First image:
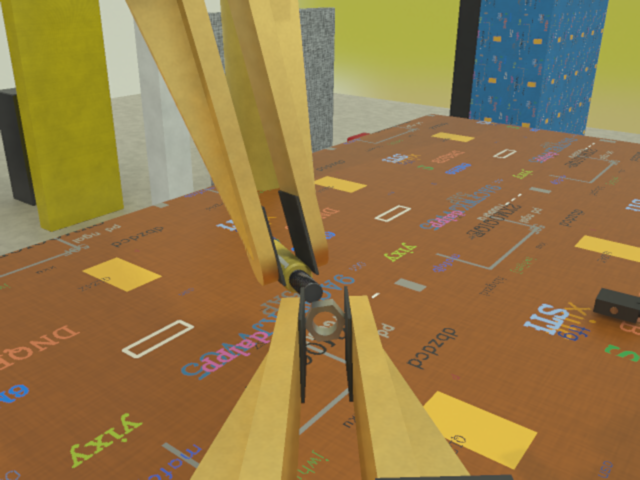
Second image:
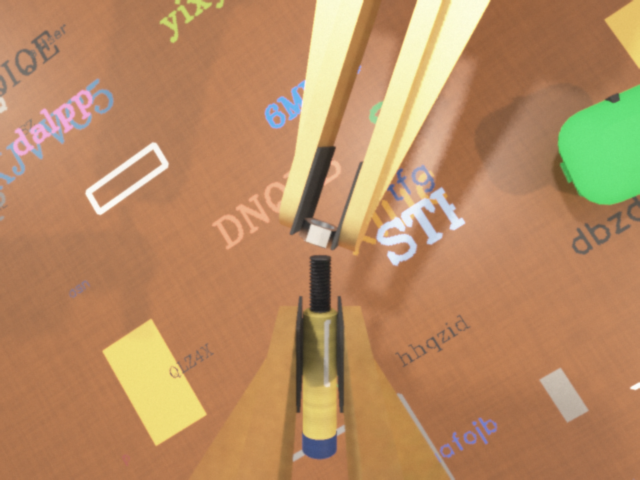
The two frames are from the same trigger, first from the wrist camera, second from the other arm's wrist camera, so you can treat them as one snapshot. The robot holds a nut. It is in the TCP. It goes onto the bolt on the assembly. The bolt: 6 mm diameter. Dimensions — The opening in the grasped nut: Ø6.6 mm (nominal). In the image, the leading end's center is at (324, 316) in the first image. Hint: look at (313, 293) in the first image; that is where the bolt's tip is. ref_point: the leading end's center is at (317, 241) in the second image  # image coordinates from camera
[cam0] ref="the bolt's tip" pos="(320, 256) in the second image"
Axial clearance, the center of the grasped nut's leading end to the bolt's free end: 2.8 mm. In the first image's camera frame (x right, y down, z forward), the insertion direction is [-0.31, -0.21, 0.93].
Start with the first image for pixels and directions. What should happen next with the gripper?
Tilt the nut's rear end 18 degrees to the right, pivoting on its leading end. Shift the nut 2.5 mm to the left and 6.0 mm toward the top of the picture. Then slide it straight on.
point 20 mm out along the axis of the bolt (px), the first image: (338, 317)
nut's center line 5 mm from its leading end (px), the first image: (325, 323)
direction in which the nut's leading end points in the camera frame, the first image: [0.00, -0.23, 0.97]
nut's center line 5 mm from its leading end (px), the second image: (322, 224)
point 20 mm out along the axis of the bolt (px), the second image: (320, 180)
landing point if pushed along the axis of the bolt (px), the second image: (316, 252)
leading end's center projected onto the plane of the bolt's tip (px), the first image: (321, 313)
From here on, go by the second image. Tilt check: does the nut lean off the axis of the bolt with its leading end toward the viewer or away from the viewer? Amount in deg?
4 degrees away
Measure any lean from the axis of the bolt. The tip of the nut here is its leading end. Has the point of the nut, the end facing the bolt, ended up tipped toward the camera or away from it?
Away from it
